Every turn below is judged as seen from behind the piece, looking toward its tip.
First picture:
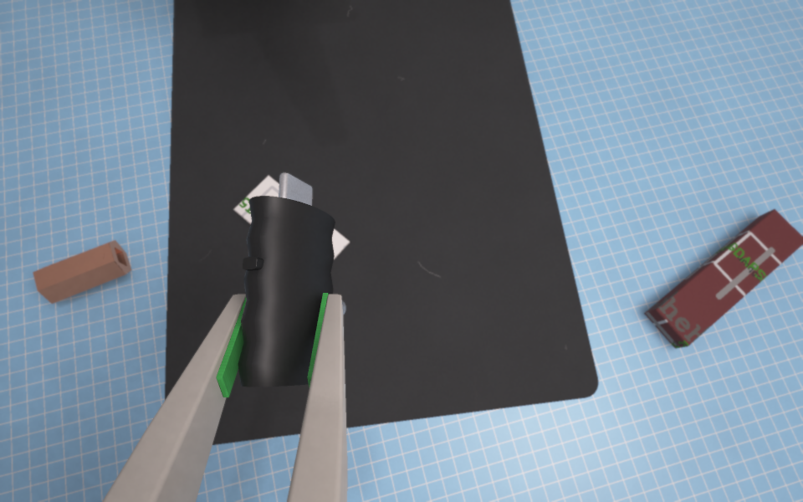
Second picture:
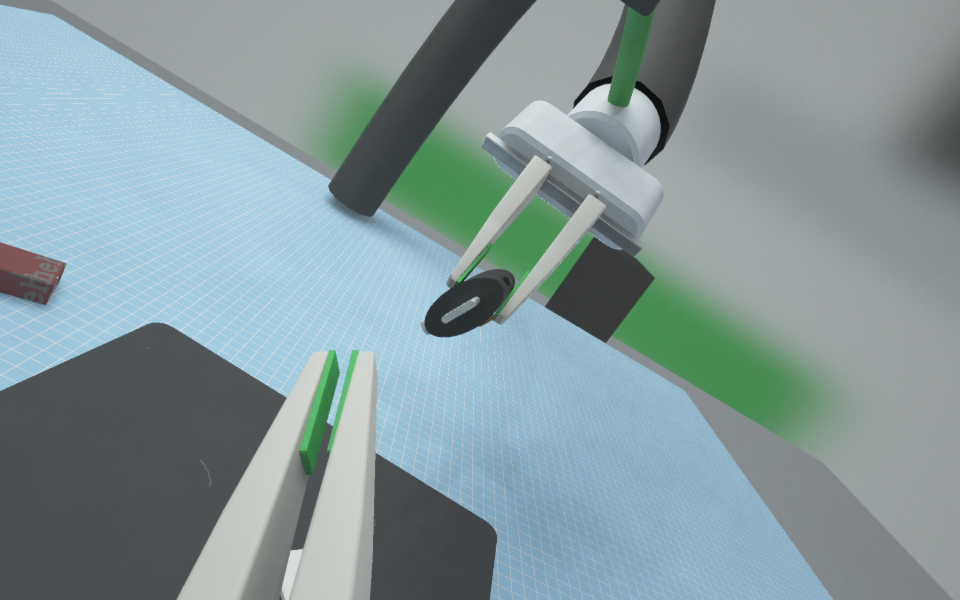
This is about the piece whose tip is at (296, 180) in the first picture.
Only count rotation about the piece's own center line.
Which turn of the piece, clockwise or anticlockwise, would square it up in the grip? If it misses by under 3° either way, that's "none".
clockwise

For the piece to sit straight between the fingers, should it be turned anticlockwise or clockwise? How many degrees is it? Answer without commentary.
clockwise, 23°
